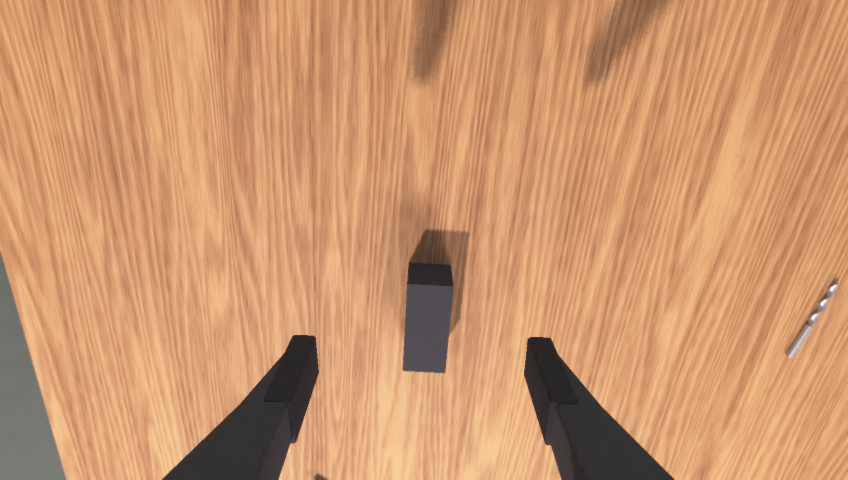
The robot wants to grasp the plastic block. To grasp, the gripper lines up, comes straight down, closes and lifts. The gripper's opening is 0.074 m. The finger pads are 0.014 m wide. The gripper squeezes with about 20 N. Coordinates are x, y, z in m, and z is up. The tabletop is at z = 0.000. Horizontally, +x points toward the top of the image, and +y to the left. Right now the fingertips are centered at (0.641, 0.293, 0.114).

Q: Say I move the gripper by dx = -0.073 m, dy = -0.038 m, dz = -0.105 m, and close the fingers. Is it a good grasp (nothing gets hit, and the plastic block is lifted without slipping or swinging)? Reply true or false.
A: false

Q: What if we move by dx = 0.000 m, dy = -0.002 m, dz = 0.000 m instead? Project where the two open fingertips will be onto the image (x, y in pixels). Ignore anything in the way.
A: (322, 354) and (529, 356)

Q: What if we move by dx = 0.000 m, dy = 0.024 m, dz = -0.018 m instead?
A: (265, 326) and (454, 327)
